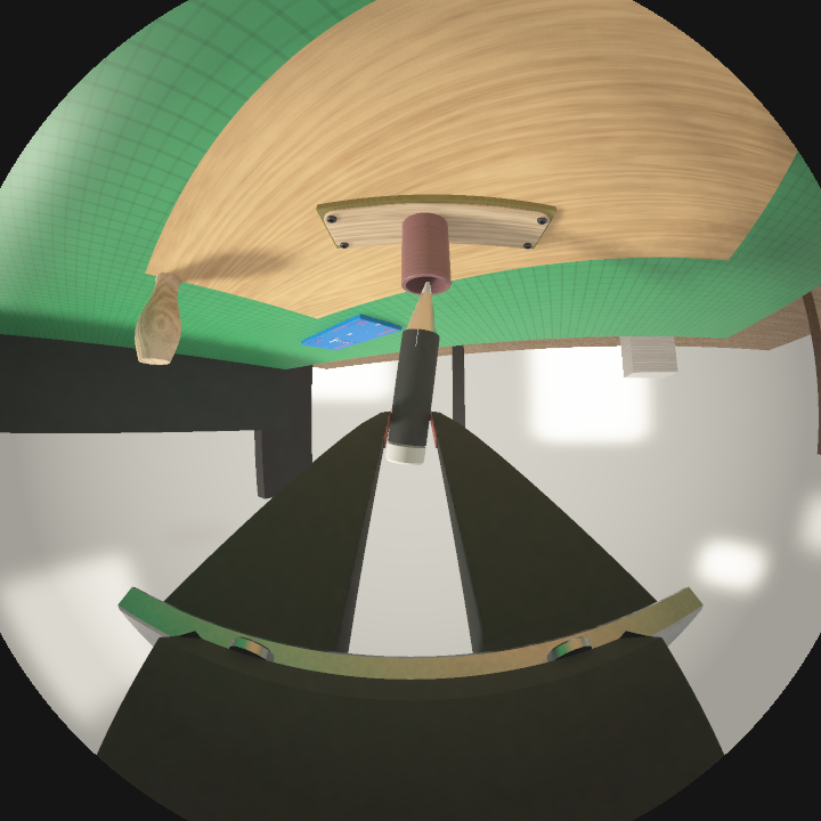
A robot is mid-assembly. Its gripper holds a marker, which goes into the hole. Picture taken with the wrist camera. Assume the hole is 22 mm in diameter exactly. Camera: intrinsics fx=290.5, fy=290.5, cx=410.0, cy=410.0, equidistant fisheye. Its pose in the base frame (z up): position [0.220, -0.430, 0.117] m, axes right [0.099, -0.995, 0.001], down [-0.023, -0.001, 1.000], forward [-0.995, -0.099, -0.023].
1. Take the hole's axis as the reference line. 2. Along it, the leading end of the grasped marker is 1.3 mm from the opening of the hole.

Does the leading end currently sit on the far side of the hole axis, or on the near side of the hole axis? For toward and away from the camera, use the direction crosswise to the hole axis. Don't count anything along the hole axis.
near side

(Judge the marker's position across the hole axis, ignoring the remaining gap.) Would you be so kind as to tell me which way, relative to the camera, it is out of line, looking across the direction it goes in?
Toward the camera

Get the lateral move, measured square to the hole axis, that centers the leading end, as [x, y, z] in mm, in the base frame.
[-7.0, -0.2, 0.0]

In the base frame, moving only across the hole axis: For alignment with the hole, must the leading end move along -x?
yes

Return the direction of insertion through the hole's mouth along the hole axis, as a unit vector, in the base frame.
[0.00, 0.00, -1.00]

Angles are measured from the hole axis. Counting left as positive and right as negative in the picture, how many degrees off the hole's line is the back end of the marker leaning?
7.5°

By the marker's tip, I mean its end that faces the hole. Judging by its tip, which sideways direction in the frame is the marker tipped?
Right

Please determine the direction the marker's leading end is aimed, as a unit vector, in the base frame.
[0.01, -0.13, -0.99]

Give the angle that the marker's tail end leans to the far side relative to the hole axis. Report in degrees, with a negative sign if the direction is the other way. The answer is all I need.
-0.6
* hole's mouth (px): [426, 285]
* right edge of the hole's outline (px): [446, 285]
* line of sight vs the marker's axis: 63.0°
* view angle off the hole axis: 64.1°
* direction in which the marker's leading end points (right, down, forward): [0.13, -0.99, 0.03]
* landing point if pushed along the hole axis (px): [427, 280]
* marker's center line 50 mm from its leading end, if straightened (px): [429, 378]
